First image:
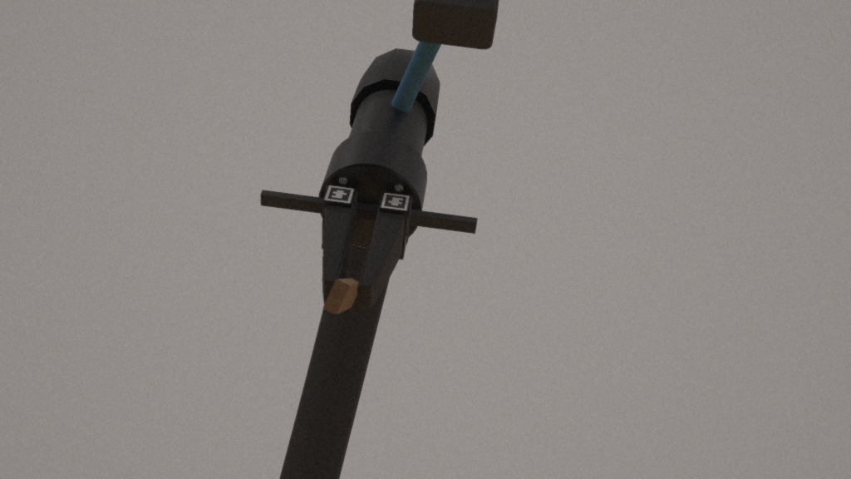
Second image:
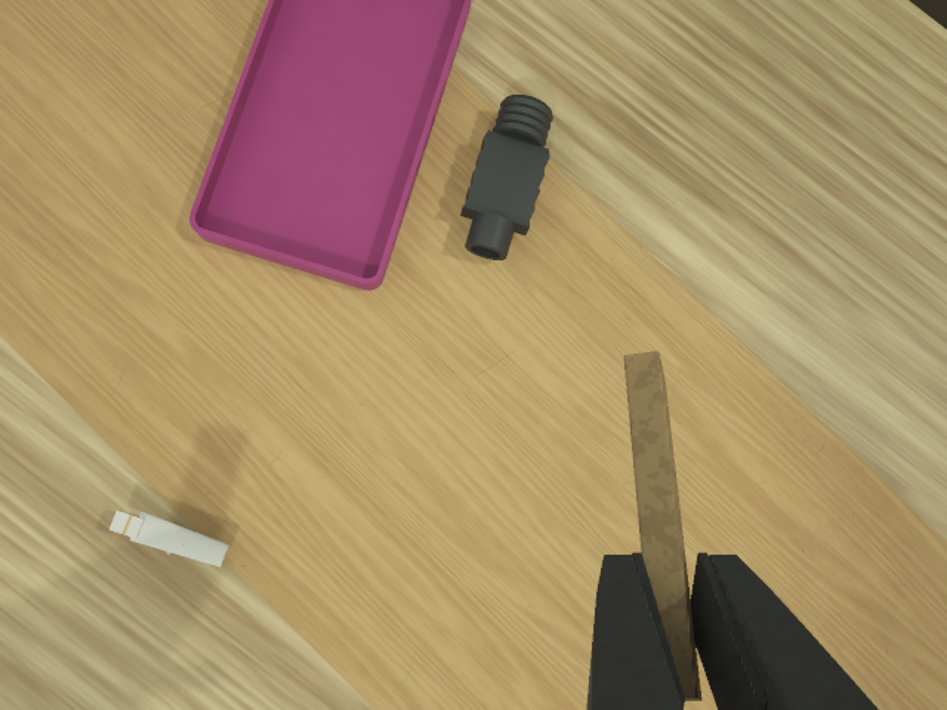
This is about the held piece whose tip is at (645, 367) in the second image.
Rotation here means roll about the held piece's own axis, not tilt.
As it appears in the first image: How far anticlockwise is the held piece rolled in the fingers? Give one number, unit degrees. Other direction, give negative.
-18
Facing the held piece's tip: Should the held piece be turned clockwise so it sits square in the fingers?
no
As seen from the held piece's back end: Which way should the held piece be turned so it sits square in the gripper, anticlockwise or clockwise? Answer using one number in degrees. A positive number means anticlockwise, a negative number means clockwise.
-18
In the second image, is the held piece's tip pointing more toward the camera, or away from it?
away
